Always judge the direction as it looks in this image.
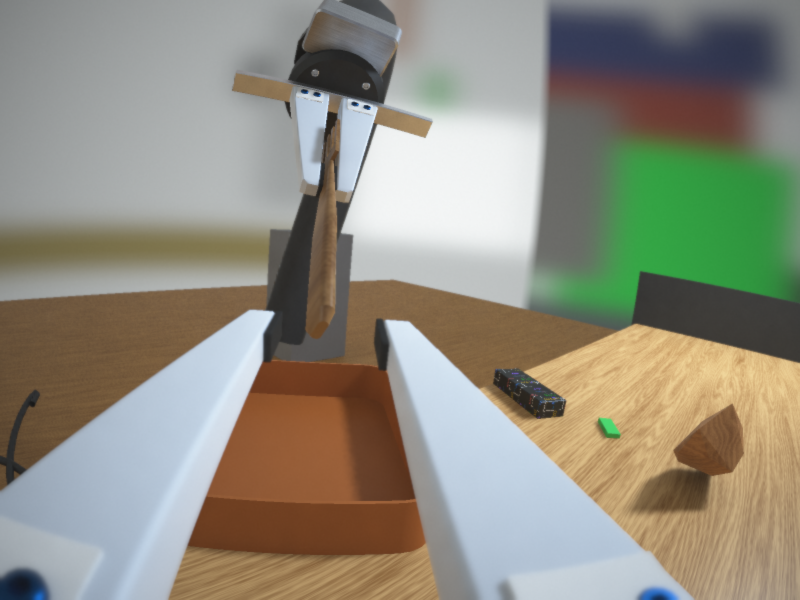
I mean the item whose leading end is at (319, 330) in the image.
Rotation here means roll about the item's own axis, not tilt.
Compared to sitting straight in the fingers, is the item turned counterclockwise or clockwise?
clockwise
